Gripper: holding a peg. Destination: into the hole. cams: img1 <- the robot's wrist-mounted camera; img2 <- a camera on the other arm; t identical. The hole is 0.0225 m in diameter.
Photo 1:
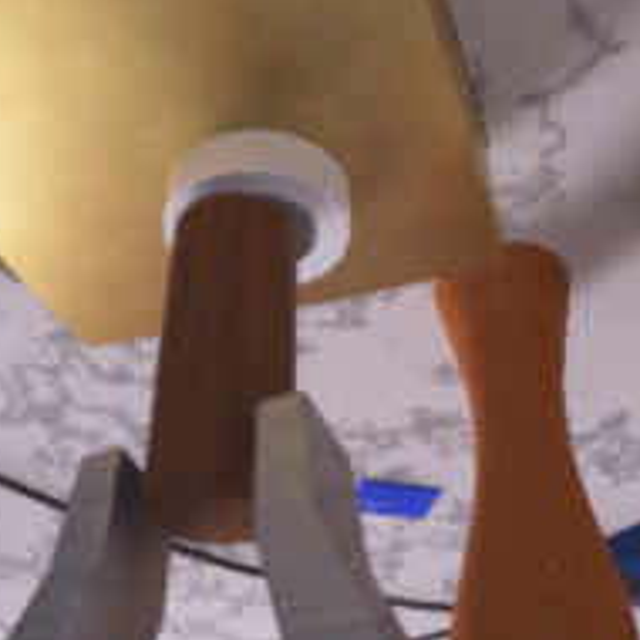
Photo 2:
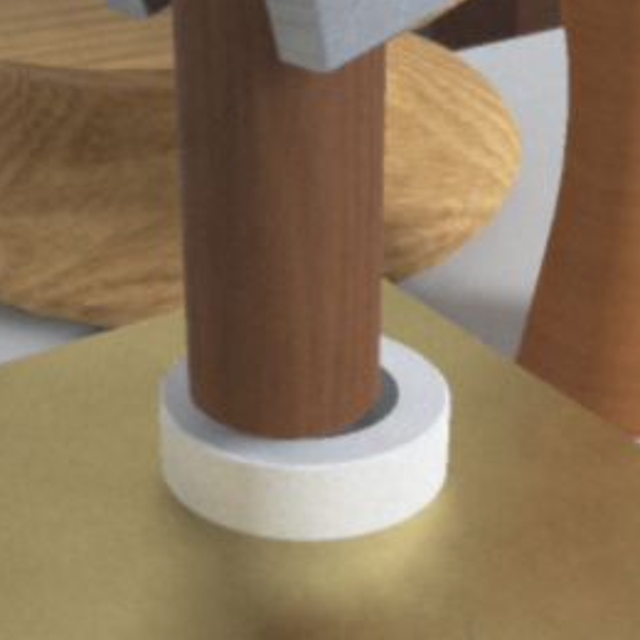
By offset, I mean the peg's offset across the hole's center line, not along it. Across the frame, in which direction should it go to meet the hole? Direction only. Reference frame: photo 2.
right

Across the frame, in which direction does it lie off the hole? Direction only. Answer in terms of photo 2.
left

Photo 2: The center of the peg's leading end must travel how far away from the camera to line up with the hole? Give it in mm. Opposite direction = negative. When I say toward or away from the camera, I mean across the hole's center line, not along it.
4.2

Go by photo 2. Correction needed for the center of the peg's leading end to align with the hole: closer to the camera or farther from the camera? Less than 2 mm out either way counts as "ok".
Farther
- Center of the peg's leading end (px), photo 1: (236, 227)
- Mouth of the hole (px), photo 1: (257, 234)
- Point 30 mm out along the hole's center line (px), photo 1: (248, 374)
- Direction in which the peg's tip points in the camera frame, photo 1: [0.03, -0.73, 0.68]
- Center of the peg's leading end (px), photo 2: (284, 398)
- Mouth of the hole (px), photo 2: (305, 390)
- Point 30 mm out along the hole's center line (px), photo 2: (306, 151)
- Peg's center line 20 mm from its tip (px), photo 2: (282, 241)
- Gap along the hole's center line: 1.2 mm
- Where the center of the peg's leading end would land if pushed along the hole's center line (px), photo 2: (284, 408)
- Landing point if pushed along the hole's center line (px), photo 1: (237, 222)

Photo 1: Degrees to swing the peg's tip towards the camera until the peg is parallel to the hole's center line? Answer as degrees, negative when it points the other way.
1
